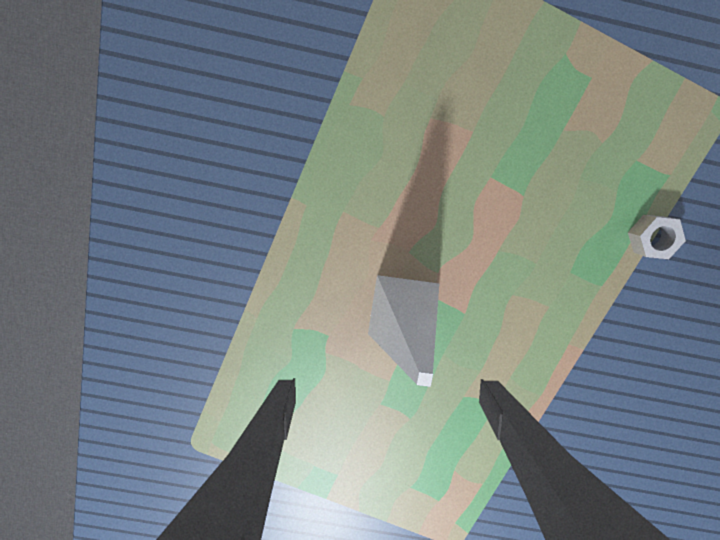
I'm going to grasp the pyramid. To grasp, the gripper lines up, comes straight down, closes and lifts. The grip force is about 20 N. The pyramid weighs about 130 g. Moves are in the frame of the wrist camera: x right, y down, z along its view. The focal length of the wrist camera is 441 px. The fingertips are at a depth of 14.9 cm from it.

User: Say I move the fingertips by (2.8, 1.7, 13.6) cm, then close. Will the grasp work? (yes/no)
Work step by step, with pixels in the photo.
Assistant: Open fingertips: (369, 359) and (465, 359)
Their height above the table: 9.9 cm
Way in: clear.
The fingers overlap it by 2.5 cm from their tips.
Width at the pads: 1.8 cm
Once gripped, the pads press on it about 10° from head-on.
Weight: about 130 g
Center of mass: (407, 324), 0.1 cm horizontally from the middle of where it's gripped
The pads can hold that.
Answer: yes
